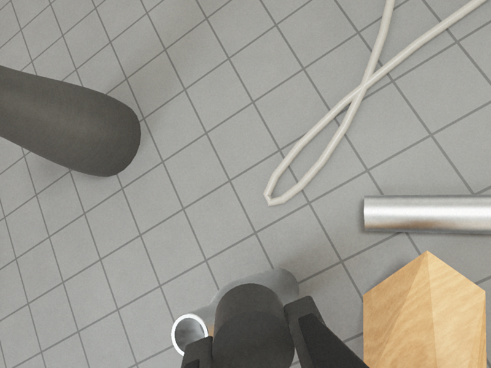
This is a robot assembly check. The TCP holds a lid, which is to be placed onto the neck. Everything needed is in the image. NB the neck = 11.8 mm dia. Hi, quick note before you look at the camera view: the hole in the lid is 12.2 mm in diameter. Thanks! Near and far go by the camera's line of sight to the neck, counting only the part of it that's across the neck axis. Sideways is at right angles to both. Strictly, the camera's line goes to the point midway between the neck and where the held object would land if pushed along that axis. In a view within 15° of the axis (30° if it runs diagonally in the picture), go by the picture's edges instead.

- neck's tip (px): (189, 335)
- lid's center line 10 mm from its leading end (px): (252, 338)
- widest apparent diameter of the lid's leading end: 70 px
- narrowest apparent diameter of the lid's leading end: 65 px
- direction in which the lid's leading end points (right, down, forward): [-0.04, -0.13, 0.99]
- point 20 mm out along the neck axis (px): (145, 358)
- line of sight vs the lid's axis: 28°
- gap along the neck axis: 6 mm
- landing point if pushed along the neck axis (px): (257, 311)
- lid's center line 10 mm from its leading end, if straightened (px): (235, 325)
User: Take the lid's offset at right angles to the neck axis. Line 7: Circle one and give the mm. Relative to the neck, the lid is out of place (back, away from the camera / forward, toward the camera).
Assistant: Forward, toward the camera, 21 mm
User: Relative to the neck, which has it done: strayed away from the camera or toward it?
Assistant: toward
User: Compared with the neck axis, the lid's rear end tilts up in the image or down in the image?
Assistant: down
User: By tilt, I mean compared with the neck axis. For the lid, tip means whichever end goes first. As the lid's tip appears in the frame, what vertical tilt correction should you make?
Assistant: Tip tilted down
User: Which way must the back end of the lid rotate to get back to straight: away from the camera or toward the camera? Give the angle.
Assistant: Away from the camera, 12°
